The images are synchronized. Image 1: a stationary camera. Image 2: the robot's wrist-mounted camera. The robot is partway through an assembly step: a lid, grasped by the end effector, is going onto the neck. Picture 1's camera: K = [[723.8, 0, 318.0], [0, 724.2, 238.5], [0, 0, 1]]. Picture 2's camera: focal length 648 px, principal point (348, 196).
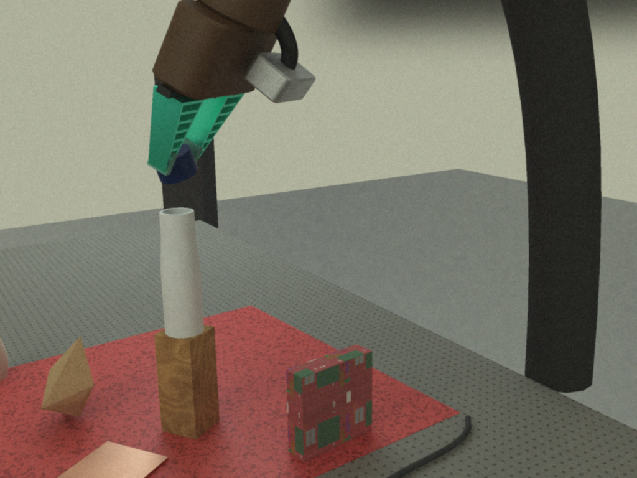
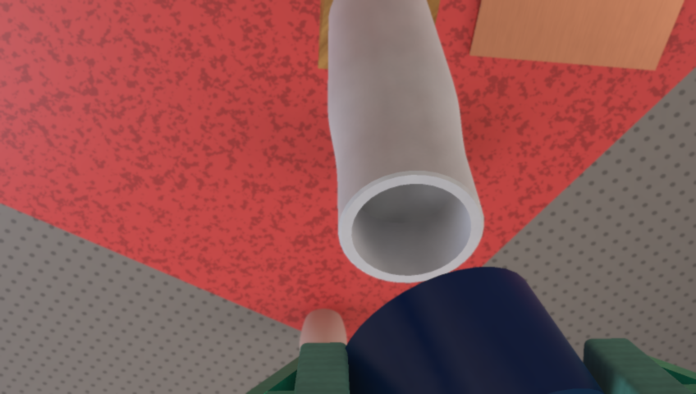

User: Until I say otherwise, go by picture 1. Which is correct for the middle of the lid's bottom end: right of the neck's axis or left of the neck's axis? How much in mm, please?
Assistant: 4.2 mm right
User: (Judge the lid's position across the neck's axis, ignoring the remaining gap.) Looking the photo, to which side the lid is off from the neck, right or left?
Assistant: Right
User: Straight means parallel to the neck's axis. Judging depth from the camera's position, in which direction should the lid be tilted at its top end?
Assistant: Away from the camera's position
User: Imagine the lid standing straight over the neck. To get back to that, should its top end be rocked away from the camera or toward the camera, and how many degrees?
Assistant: Away from the camera, 13 degrees.
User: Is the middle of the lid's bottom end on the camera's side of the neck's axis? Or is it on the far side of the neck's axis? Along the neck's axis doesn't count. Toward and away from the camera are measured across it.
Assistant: Camera's side
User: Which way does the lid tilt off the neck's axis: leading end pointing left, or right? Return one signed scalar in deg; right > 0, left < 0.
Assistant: 16
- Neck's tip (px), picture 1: (176, 211)
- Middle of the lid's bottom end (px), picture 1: (179, 174)
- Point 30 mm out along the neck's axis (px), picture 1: (174, 177)
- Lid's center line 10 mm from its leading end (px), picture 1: (175, 164)
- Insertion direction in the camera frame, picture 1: [0.01, 0.97, 0.26]
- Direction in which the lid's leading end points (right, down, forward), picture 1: [0.24, 0.84, 0.49]
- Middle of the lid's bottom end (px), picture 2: (436, 337)
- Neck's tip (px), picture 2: (411, 232)
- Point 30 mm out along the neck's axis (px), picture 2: (428, 347)
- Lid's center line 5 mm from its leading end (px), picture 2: (450, 362)
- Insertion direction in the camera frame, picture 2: [-0.02, -0.60, 0.80]
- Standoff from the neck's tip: 32.3 mm
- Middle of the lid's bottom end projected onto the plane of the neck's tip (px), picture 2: (415, 212)
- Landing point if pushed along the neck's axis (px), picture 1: (181, 211)
